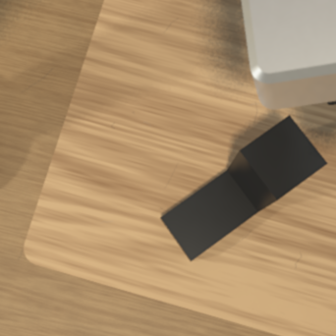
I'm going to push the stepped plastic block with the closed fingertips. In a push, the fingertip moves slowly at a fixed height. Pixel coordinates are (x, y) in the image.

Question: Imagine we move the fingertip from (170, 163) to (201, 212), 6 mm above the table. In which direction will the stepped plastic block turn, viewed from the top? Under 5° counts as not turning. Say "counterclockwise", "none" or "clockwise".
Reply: counterclockwise
